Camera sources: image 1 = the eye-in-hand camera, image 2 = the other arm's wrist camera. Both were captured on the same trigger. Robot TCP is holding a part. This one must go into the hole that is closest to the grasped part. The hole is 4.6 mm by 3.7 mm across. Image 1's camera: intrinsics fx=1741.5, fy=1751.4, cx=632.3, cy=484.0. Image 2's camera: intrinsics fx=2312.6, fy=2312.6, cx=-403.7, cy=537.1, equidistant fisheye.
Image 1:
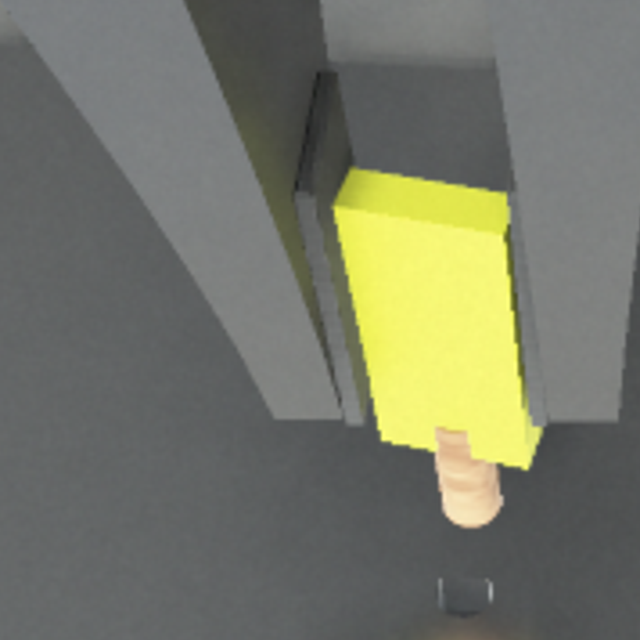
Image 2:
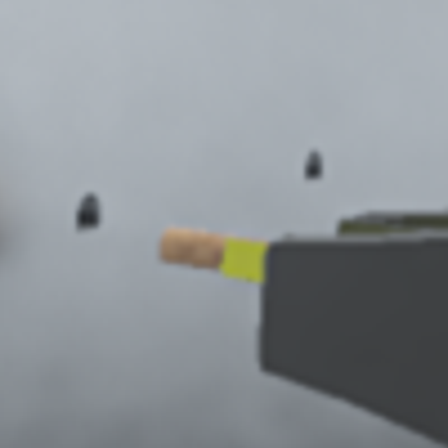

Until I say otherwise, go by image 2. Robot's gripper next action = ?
Swing the part's back end 3° toward the viewer, pivoting on its tip. Turn it 13° anticlockwise, as seen from its back end. Move the part 2.0 mm toward the top of the picture. Then push it straight in.
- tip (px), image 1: (472, 504)
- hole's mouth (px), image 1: (463, 593)
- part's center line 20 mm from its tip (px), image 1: (445, 328)
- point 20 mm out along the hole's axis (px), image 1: (454, 438)
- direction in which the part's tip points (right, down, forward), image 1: [0.02, 0.60, 0.80]
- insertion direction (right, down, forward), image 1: [-0.04, 0.60, 0.80]
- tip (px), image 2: (168, 250)
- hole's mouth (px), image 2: (88, 216)
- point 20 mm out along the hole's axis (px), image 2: (270, 245)
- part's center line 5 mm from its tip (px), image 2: (215, 257)
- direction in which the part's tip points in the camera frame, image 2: [-0.76, -0.19, 0.63]
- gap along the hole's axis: 9.6 mm
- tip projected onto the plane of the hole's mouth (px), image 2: (83, 236)
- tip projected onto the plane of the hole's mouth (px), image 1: (476, 574)
